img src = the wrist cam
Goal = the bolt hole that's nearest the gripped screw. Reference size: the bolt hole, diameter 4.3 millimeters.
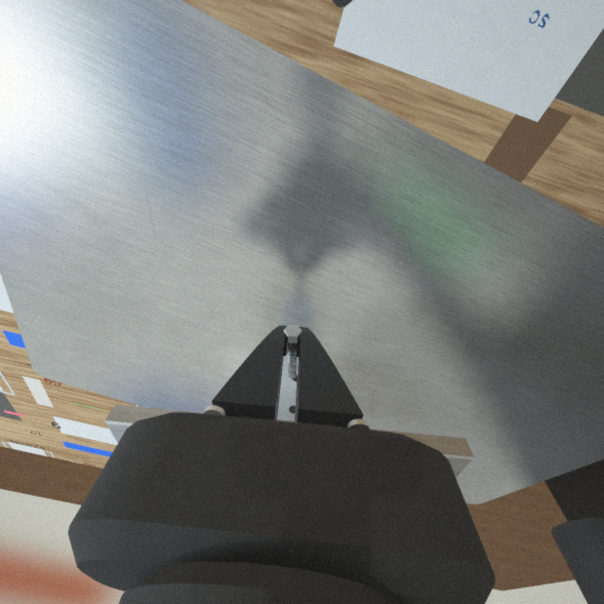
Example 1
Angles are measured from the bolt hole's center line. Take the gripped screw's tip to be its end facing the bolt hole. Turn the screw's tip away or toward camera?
toward
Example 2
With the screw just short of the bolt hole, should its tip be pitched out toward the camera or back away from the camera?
Out toward the camera
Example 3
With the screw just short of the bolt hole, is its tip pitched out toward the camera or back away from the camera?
Back away from the camera
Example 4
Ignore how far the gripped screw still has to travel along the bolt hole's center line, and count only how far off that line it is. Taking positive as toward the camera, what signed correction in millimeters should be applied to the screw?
-5.1 mm
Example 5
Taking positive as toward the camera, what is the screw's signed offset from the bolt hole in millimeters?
+5.1 mm
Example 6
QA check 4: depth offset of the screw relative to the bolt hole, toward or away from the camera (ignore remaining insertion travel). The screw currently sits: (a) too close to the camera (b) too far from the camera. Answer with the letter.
a
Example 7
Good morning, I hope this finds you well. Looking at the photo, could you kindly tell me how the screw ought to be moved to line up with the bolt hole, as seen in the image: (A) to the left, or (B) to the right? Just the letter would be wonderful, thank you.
B
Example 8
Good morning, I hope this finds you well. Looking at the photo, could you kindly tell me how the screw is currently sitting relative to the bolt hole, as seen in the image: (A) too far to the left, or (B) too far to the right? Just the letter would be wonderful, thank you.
A
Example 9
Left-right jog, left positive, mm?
-1.7 mm
